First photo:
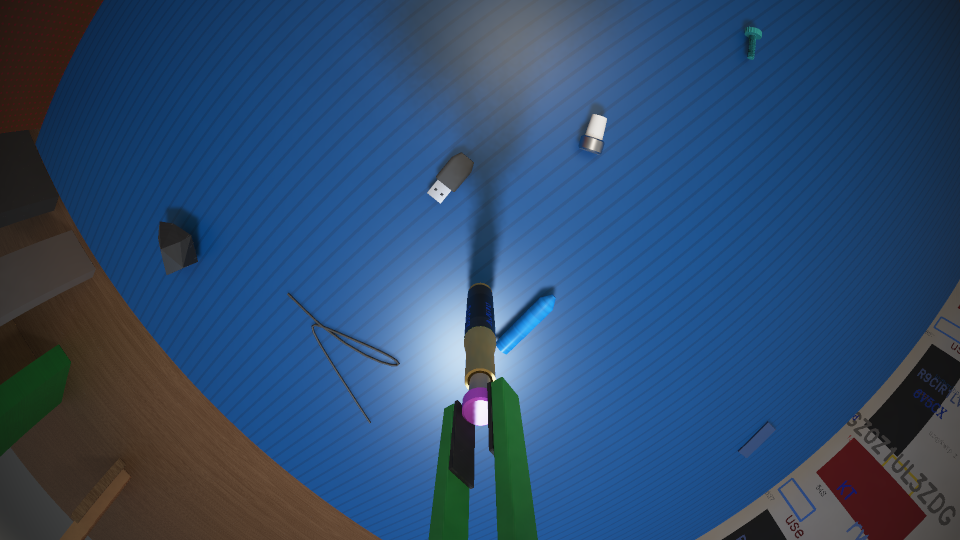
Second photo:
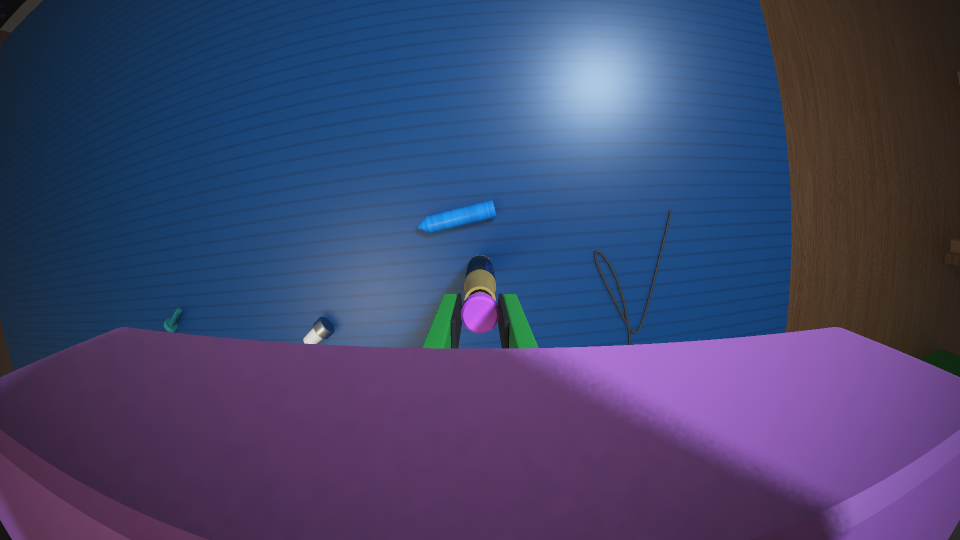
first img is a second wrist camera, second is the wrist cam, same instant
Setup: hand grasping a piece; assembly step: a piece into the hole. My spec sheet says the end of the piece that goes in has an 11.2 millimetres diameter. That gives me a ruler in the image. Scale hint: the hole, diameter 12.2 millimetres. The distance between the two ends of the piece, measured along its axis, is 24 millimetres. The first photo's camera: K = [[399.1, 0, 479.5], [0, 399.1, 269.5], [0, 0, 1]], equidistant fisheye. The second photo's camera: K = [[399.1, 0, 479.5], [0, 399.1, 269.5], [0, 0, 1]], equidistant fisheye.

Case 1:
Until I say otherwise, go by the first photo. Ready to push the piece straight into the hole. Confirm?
Yes. It's lined up and straight, so push it straight in.
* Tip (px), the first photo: (480, 381)
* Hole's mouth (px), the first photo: (480, 381)
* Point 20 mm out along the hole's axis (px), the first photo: (480, 406)
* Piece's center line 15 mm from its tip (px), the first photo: (480, 400)
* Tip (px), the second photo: (480, 302)
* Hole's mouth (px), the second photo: (480, 301)
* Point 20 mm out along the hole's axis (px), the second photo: (480, 312)
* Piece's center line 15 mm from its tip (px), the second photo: (480, 309)
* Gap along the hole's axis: 0.2 mm
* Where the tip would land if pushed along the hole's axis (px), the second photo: (480, 301)
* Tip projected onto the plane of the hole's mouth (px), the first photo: (480, 381)
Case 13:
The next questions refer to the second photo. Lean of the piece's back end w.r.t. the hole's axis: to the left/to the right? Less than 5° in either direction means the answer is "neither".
neither
